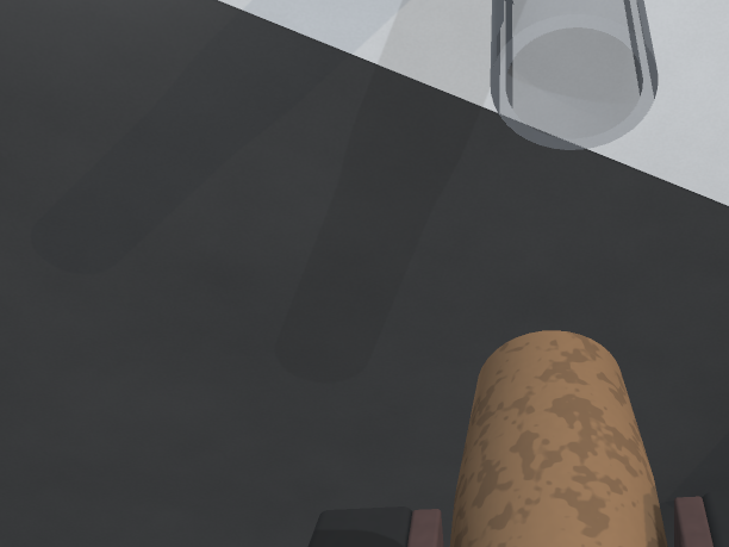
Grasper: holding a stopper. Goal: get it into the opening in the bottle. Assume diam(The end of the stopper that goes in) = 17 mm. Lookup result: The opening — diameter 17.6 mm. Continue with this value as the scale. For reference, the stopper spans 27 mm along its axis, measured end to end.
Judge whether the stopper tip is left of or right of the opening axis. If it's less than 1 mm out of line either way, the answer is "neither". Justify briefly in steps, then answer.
Leading end at (549, 387), opening at (574, 85)
Gap along the axis ≈ 45.3 mm
Pushed straight in, it lands at (538, 99)
Its miss has a component of 36.6 px left
Scale that way ≈ 7.8 px/mm
Offset = 36.6 / 7.8 = 4.7 mm
Answer: Left
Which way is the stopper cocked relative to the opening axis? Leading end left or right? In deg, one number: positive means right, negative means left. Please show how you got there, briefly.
Leading end at (549, 387)
10 mm back along its center line: (554, 469)
If it were straight, that would be at (553, 480)
The difference has a component of 1.6 px right
At about 11.49 px/mm, that's 1.6 / 11.49 = 0.1 mm
Its back end leans asin(0.1 / 10) = 1° that way, so its leading end points left
Answer: -1
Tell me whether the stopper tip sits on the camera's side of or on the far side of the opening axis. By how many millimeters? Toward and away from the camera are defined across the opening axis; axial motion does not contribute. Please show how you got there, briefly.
Leading end at (549, 387), opening at (574, 85)
Gap along the axis ≈ 45.3 mm
Pushed straight in, it lands at (538, 99)
Its miss has a component of 12.2 px away from the camera
Scale that way ≈ 6.26 px/mm
Offset = 12.2 / 6.26 = 1.9 mm
Answer: Far side, 1.9 mm
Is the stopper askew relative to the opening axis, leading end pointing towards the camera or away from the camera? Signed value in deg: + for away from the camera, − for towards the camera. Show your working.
If it were straight, the stopper would be seen about 52° from end-on
It's seen about 44° from end-on
Its back end leans 52 - 44 = 8° towards the camera, so its leading end points away from the camera
Answer: 8
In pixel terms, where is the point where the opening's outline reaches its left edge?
(505, 89)
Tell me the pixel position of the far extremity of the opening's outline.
(577, 138)
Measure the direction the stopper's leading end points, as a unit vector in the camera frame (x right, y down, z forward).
[-0.05, -0.47, 0.88]
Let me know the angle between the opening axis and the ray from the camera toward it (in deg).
36 degrees
